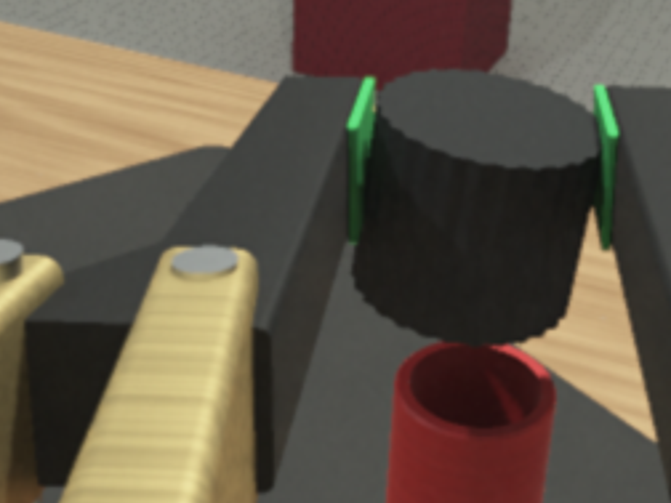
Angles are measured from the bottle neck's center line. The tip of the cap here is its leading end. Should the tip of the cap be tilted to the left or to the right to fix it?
The tip should be tilted to the right.

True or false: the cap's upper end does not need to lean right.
true

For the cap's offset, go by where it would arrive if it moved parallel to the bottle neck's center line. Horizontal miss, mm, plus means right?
-2.9 mm

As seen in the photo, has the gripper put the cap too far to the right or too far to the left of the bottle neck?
It has put it too far to the left.

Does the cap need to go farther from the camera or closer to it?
Closer to the camera, by 2.2 mm.

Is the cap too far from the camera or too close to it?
Too far from the camera, by 2.2 mm.

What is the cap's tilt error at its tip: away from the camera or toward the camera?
The tip is off by 2° toward the camera.

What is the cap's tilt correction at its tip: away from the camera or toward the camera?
The tip needs 2° away from the camera.

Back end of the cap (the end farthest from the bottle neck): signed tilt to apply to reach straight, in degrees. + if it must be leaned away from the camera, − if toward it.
-2°
